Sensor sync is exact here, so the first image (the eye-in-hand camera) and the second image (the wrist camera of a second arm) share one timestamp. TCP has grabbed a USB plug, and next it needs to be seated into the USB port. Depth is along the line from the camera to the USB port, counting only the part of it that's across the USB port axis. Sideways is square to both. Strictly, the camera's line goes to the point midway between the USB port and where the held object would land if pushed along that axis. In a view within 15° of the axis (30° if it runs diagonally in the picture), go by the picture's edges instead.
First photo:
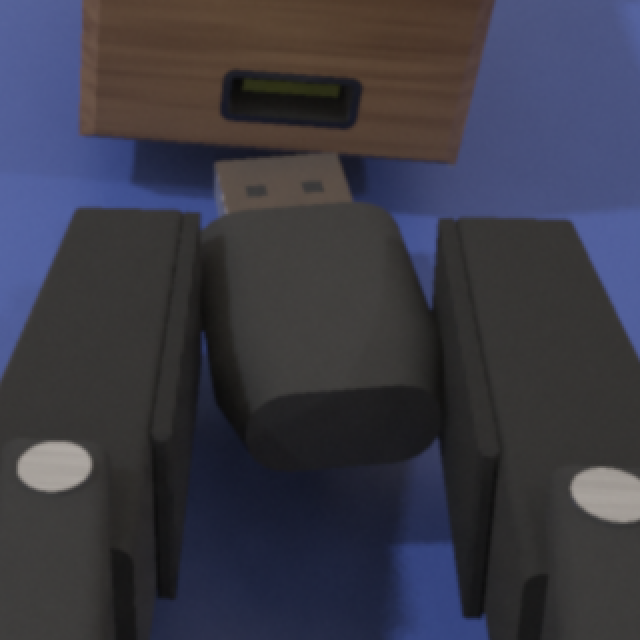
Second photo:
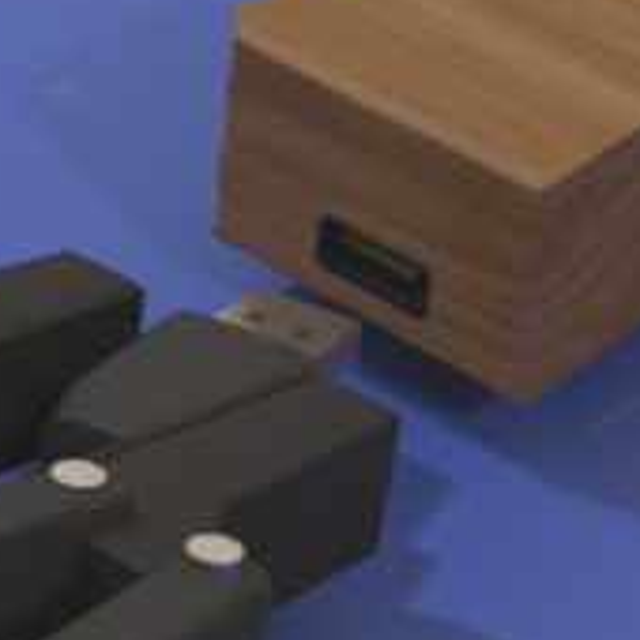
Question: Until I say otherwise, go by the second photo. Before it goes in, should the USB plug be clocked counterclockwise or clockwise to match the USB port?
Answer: clockwise
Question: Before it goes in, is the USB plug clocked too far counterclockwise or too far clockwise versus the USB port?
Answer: counterclockwise
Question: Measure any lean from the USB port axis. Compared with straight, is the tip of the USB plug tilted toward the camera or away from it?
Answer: The tip is tilted 8° away from the camera.
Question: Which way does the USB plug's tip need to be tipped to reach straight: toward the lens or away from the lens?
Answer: Toward the lens, by 8°.
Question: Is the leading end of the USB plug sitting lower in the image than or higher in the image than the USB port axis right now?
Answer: lower
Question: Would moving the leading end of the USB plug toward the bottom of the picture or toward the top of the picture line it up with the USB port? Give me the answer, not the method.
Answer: up
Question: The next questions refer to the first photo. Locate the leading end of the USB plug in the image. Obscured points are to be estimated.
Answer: (275, 174)
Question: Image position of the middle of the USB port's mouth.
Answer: (290, 99)
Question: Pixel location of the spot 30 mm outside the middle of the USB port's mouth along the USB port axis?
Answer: (300, 309)
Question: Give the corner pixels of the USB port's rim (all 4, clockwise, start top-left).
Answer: (232, 76), (354, 85), (347, 122), (227, 113)
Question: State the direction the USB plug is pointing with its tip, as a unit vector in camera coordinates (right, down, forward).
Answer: [-0.04, -0.53, 0.85]
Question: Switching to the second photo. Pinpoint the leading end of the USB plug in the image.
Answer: (308, 322)
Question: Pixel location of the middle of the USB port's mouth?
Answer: (372, 266)
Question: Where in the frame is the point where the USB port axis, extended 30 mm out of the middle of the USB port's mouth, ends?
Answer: (173, 397)
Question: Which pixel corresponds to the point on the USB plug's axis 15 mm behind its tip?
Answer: (226, 384)
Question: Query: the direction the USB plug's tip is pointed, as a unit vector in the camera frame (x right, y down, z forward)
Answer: [0.60, -0.43, 0.67]
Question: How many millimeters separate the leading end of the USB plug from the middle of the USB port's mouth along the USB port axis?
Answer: 7.9 mm
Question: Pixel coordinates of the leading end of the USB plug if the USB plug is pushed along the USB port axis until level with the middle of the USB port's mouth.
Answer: (358, 289)
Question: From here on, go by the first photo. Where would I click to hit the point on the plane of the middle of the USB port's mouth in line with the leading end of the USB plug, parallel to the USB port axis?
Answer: (274, 126)
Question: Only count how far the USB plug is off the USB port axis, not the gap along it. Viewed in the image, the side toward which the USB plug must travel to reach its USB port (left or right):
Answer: Right
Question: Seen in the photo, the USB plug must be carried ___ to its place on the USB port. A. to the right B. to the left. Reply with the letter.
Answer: A
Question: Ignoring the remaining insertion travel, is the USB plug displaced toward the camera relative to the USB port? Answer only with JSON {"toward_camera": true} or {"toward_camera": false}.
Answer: {"toward_camera": false}
